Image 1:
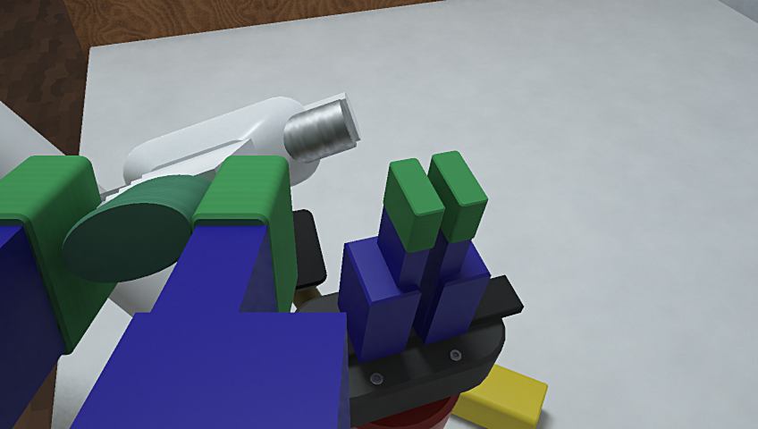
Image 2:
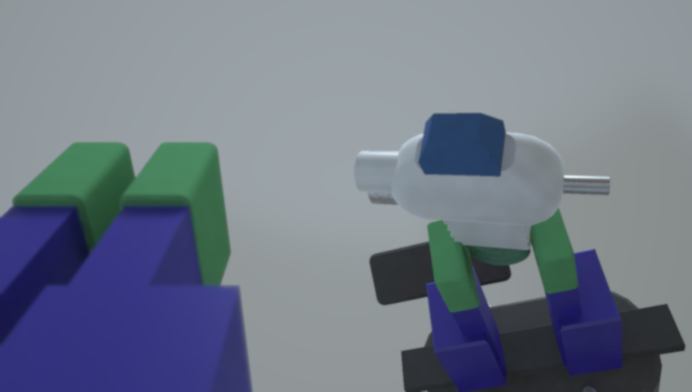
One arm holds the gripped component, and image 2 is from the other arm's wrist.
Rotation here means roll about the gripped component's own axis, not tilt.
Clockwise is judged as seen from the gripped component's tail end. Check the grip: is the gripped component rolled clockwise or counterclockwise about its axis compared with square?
counterclockwise
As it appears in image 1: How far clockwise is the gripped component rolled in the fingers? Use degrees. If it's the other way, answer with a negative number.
-19
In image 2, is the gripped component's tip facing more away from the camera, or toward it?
toward
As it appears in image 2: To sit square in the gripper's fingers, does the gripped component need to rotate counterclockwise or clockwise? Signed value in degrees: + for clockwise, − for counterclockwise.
-19
